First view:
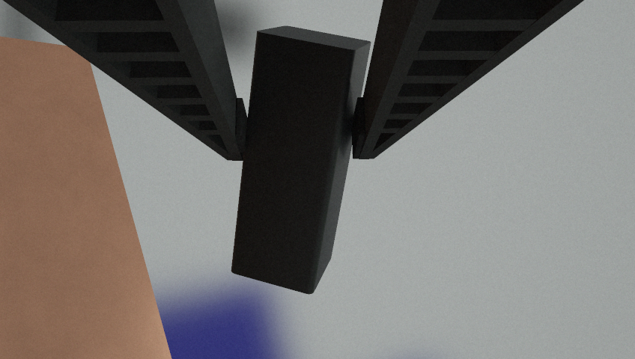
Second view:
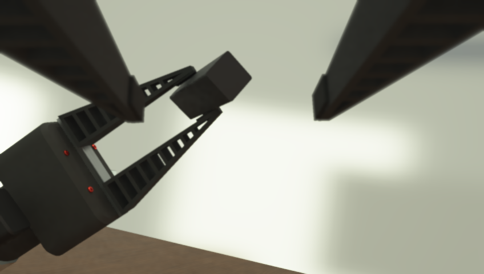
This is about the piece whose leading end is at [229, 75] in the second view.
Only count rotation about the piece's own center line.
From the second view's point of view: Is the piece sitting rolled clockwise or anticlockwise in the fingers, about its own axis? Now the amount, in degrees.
16.5° anticlockwise
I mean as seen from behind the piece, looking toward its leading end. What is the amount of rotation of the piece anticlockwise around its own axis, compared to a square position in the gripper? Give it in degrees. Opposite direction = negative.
-16.5
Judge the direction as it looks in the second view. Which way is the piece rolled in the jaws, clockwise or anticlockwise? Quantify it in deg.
16.5° anticlockwise
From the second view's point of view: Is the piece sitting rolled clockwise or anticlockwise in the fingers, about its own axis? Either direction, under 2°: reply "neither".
anticlockwise
